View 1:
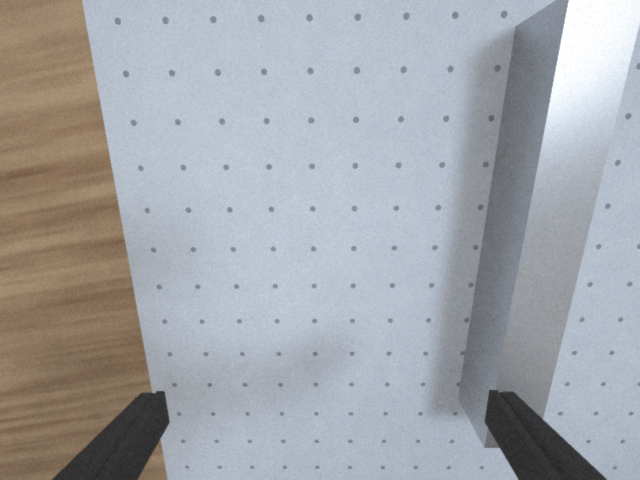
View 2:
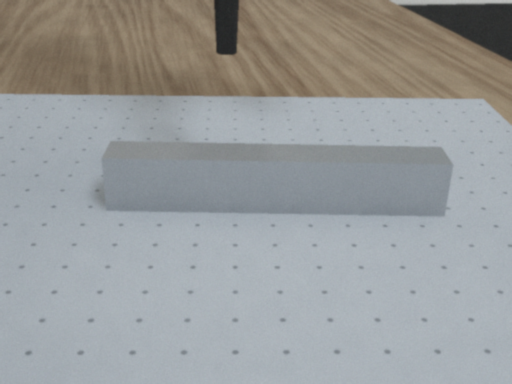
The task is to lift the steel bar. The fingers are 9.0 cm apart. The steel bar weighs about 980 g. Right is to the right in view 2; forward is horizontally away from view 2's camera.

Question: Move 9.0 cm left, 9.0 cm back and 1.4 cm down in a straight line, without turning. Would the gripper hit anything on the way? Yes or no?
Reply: No
